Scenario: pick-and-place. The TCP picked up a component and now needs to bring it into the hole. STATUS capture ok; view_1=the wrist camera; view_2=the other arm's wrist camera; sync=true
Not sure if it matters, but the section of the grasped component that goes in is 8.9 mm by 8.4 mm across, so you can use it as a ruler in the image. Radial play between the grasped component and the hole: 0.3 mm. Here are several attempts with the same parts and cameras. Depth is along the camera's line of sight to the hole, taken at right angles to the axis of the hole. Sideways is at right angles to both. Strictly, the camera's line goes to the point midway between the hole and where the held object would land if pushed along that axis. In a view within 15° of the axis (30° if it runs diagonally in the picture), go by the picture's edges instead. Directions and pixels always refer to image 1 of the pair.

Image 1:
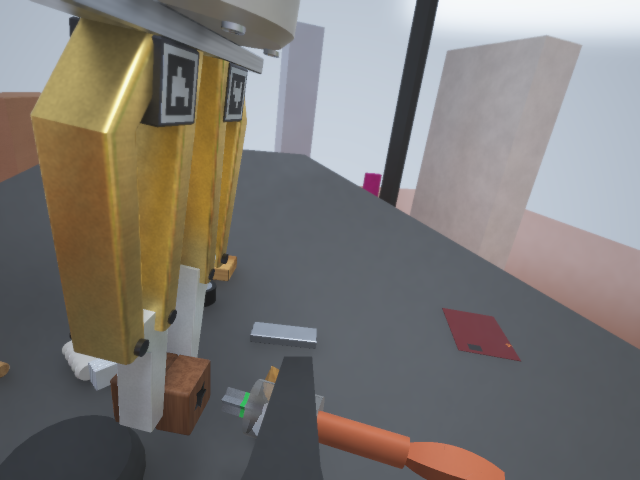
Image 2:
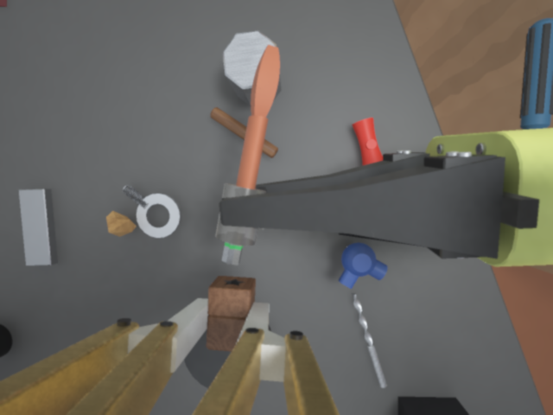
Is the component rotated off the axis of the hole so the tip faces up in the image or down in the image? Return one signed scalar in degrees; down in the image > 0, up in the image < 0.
-6

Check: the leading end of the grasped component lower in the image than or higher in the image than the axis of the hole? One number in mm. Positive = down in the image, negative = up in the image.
-1.1

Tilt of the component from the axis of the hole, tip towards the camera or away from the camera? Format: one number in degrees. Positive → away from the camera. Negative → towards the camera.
6
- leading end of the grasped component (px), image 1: [225, 398]
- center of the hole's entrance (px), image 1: [200, 396]

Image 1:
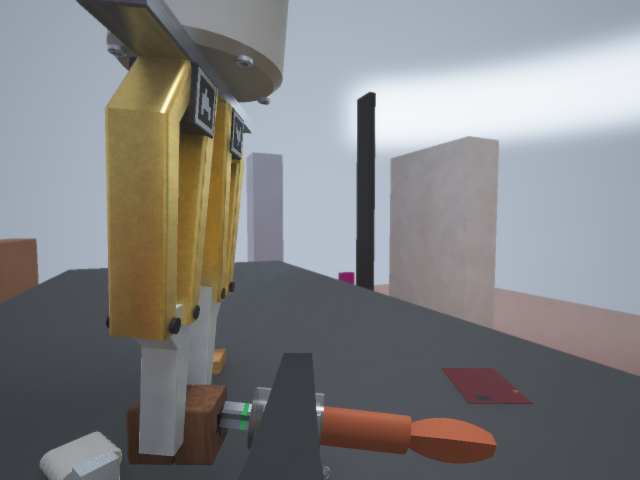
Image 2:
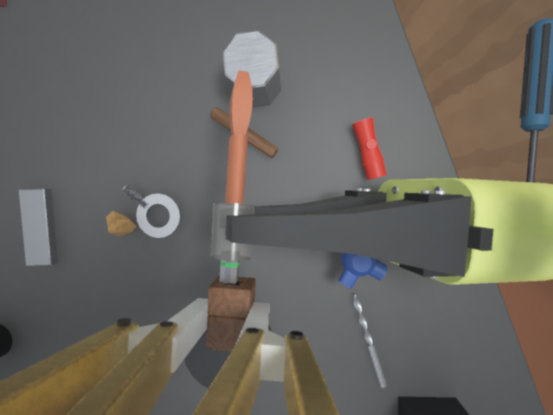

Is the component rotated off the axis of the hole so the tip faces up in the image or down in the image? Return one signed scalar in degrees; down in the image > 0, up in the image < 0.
-6

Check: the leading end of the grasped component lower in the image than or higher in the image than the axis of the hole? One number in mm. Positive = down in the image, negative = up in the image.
-2.7

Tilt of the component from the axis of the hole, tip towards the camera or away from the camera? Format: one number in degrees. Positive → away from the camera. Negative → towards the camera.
-3
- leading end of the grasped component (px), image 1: [222, 414]
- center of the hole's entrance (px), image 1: [219, 422]

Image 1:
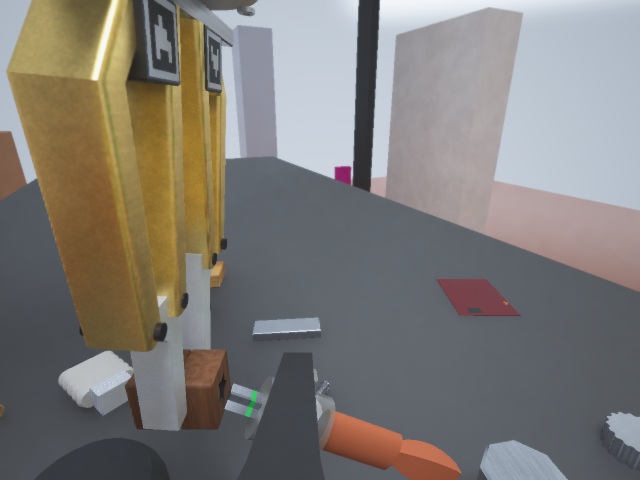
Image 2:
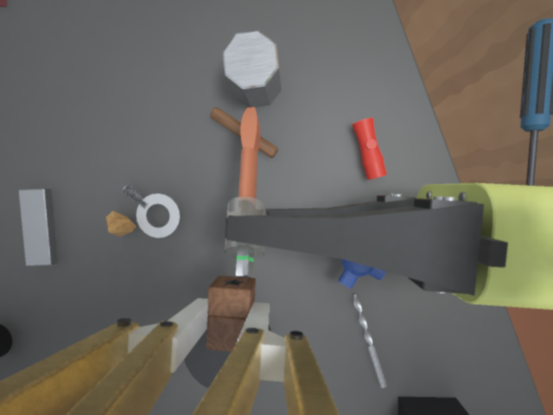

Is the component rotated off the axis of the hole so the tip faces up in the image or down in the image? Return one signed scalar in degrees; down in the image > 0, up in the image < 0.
-17

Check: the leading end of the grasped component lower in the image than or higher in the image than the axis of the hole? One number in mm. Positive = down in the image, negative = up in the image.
2.9

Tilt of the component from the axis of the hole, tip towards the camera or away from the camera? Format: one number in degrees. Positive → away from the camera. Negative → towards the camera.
-23
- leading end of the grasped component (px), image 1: [228, 396]
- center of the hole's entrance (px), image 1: [222, 387]

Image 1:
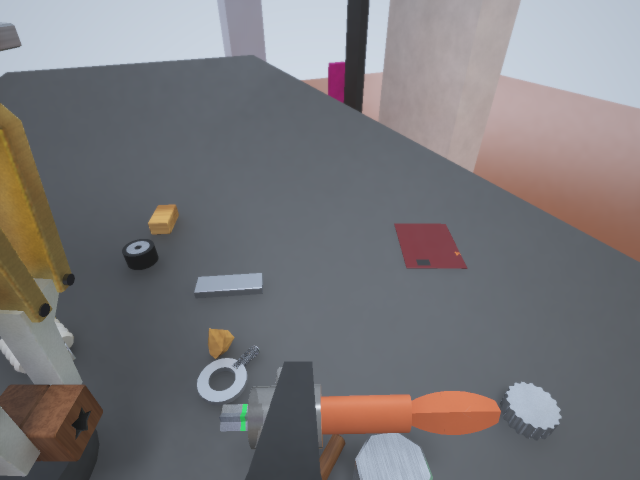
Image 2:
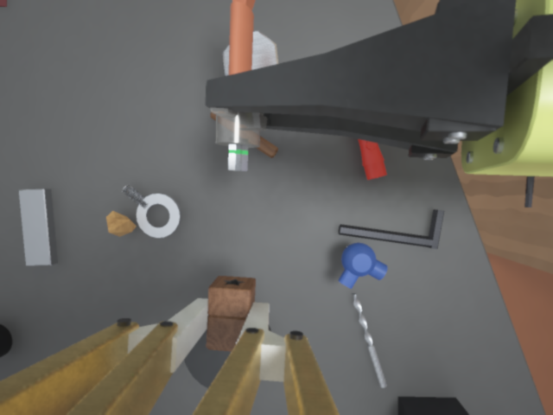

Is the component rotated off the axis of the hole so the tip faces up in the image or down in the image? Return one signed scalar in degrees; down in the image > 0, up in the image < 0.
1

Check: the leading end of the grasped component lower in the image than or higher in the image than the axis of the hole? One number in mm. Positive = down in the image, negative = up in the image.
-1.4

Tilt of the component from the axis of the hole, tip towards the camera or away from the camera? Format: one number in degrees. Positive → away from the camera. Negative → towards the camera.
2
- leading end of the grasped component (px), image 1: [222, 418]
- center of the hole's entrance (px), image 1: [81, 422]

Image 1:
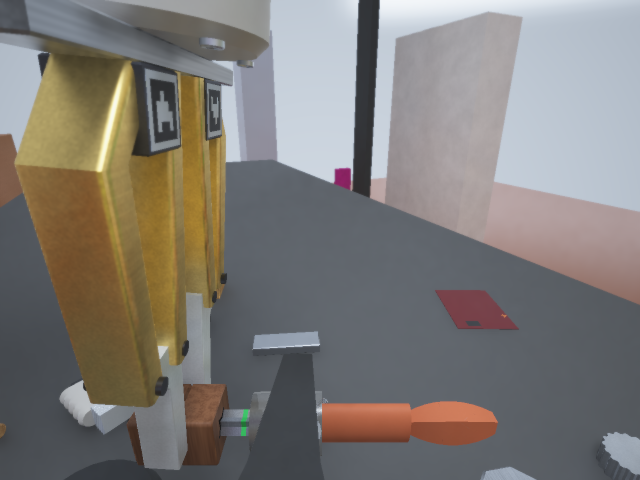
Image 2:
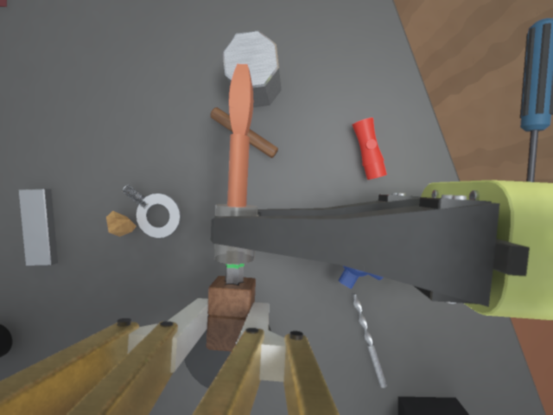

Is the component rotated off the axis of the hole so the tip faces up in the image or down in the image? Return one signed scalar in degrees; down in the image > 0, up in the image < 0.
0

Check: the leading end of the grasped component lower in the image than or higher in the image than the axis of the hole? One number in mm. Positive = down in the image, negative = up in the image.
0.0

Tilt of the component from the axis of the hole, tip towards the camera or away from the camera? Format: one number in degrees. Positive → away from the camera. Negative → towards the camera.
0
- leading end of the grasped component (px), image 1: [222, 422]
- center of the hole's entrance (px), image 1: [222, 422]

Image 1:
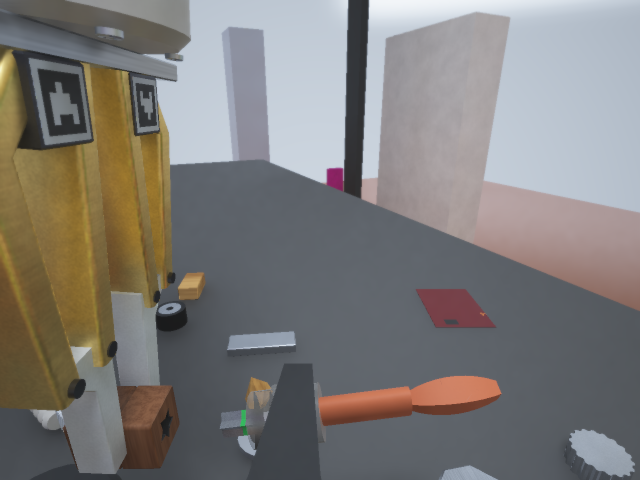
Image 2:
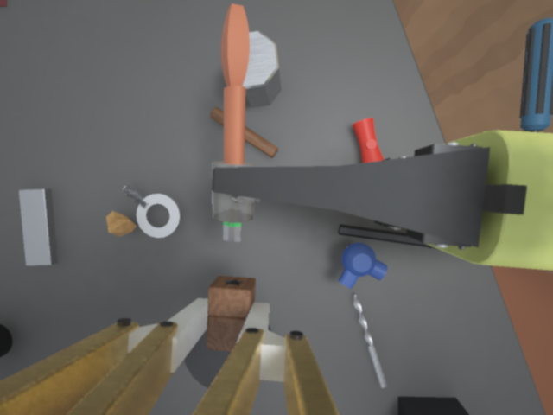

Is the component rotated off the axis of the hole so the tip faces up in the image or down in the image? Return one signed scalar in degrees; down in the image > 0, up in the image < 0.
6

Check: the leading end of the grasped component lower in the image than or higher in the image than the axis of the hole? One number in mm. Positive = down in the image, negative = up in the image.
-0.2

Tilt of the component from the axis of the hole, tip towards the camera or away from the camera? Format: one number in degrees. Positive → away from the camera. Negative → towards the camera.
6
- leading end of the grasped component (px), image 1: [223, 423]
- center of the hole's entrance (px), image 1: [166, 425]
